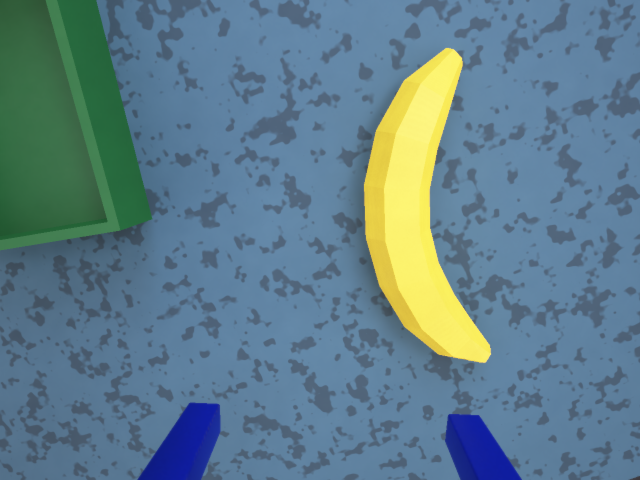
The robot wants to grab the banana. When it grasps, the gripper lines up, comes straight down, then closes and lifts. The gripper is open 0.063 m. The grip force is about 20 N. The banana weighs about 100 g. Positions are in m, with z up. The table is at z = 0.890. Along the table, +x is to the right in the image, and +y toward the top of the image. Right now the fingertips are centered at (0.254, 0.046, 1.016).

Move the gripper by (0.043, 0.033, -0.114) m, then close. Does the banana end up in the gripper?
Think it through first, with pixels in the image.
Open fingertips: (352, 228) and (470, 232)
Their height above the table: 0.012 m
Way in: clear.
The fingers overlap it by 0.018 m from their tips.
Width at the pads: 0.035 m
Once gripped, the pads press on it about 10° from head-on.
Weight: about 100 g
Center of mass: (415, 229), 0.010 m horizontally from the middle of where it's gripped
The pads can hold that.
Answer: Yes.

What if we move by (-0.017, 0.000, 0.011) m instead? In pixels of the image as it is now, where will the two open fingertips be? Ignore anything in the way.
(140, 446) and (390, 458)

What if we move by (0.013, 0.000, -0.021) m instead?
(277, 378) and (468, 386)
